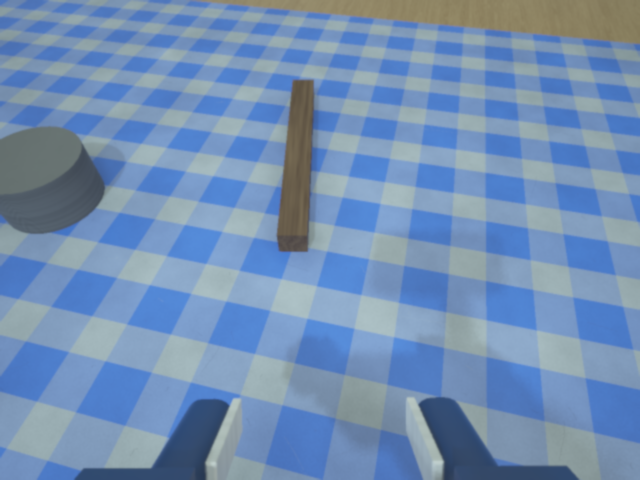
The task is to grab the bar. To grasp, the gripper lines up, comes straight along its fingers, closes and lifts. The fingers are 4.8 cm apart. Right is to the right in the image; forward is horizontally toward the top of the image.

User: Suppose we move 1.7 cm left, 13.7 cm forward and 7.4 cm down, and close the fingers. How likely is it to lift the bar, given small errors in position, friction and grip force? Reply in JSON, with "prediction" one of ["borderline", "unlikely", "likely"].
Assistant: {"prediction": "borderline"}

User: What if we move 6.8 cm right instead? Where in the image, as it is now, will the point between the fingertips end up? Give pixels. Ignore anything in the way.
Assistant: (556, 413)
